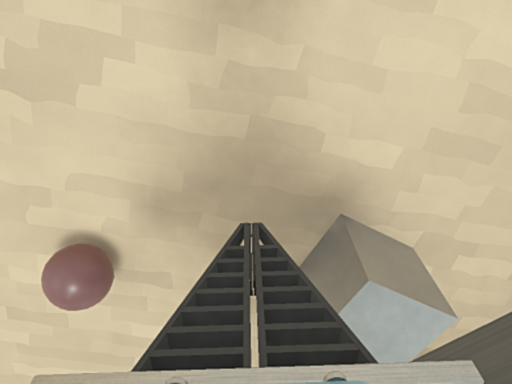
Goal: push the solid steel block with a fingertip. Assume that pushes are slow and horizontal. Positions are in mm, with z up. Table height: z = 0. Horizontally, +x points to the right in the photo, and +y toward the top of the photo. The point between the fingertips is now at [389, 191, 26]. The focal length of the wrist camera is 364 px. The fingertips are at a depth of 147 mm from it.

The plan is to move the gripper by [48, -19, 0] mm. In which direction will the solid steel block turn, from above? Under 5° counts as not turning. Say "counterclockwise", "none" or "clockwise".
clockwise

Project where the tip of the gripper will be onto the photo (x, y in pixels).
[361, 263]

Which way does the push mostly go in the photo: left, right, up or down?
right

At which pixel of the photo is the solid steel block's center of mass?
[365, 292]

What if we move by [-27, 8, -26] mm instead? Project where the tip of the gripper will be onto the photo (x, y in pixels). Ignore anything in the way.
[190, 183]

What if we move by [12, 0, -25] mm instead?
[277, 197]

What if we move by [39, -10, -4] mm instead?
[342, 242]

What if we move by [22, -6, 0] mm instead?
[305, 241]

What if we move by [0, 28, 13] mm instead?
[251, 184]
